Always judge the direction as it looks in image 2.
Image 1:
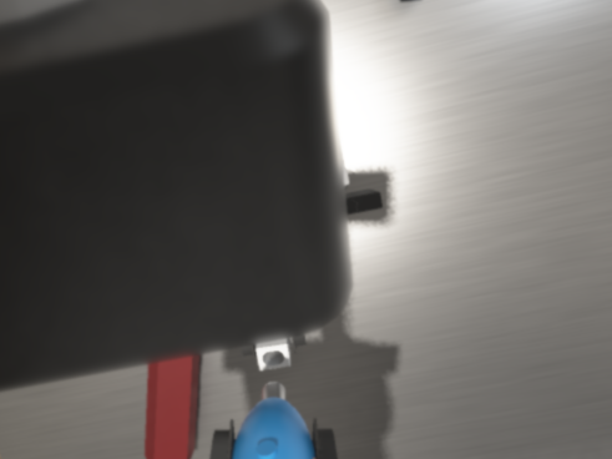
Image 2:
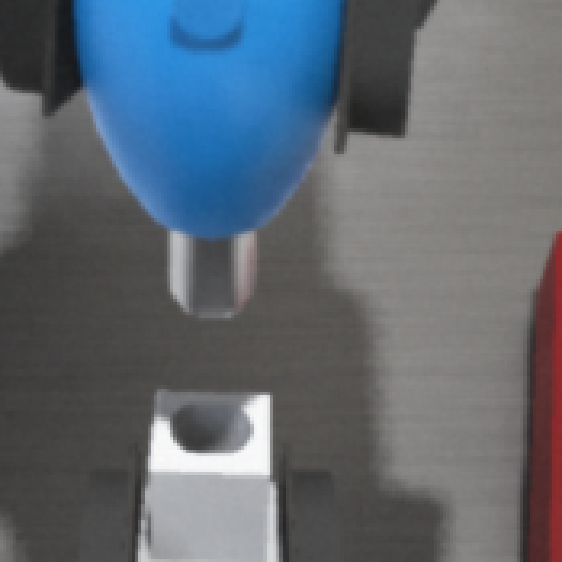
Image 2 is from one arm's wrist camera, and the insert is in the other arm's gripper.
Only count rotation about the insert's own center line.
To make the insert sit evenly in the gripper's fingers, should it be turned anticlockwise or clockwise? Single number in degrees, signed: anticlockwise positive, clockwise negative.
-9
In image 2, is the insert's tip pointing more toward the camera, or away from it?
Away
